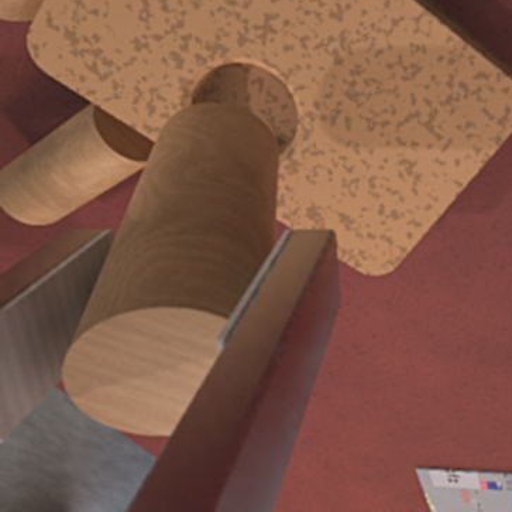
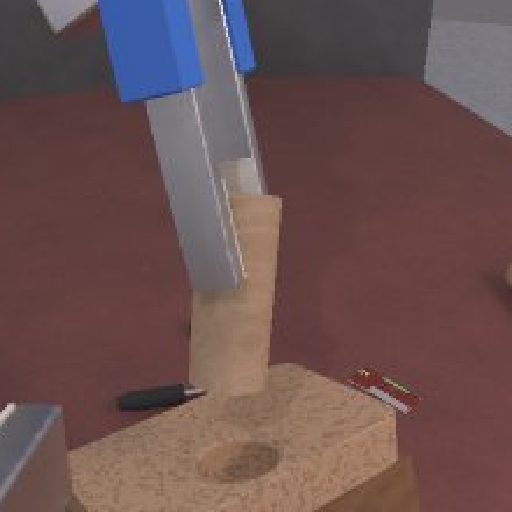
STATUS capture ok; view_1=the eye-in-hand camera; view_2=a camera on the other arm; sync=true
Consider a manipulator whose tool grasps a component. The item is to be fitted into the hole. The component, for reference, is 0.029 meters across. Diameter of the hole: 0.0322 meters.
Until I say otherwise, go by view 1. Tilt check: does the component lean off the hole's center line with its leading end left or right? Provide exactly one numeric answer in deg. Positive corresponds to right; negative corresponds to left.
-10
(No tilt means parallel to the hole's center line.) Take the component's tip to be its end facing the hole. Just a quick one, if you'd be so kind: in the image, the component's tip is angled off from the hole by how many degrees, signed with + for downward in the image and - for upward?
-10°
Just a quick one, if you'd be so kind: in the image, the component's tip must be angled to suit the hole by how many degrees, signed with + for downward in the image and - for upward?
+10°
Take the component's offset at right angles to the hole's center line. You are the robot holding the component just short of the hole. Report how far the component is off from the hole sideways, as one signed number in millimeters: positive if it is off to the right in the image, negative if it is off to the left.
+3.0 mm
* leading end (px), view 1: [219, 154]
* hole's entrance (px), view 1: [242, 117]
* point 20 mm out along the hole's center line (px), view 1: [221, 138]
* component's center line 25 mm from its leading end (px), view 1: [206, 212]
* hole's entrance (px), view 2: [237, 457]
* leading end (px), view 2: [227, 381]
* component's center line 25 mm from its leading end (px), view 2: [231, 316]
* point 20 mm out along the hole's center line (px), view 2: [228, 412]
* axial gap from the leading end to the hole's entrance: 31.6 mm
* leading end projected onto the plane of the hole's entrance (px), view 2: [240, 453]
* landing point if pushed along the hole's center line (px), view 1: [253, 118]
